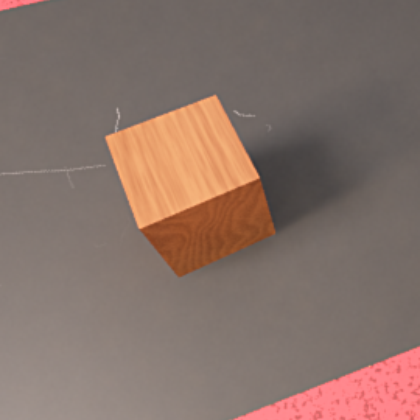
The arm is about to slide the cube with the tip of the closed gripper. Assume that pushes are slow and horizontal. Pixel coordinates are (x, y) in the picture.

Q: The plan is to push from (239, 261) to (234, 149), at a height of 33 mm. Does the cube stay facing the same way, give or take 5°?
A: No
